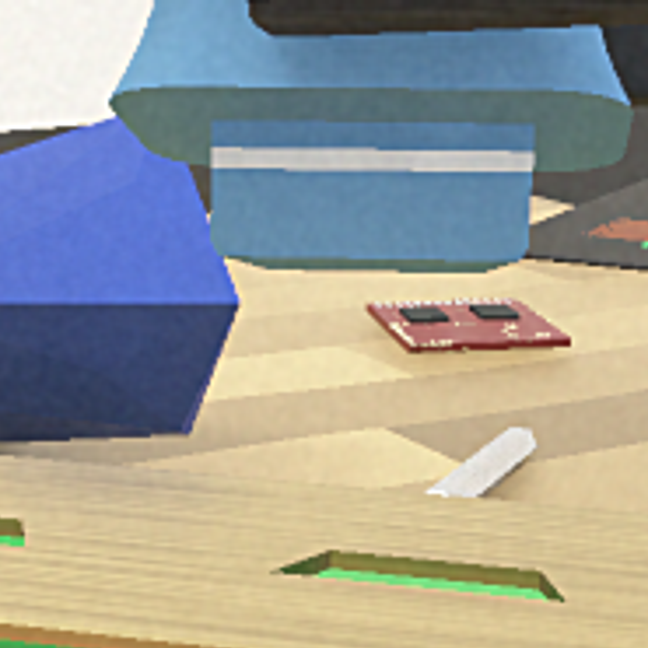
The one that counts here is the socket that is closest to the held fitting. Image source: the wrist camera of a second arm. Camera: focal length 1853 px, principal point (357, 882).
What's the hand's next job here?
Swing the held fitting's back end 20 degrees nearer to the camera, pivoting on its lower end. Roll it 9 degrees clockwise, as seen from its back end. Shift the held fitting 5.2 mm to the right and 1.8 mm nearer to the camera. Then guide it straight in.
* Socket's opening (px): (424, 573)
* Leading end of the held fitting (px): (371, 265)
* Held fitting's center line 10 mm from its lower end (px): (375, 141)
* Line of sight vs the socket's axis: 71 degrees
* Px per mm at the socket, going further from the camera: 3.7
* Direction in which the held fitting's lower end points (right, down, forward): [-0.03, 0.99, 0.16]
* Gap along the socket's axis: 26.5 mm
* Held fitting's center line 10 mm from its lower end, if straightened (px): (373, 138)
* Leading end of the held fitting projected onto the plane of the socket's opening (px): (367, 565)
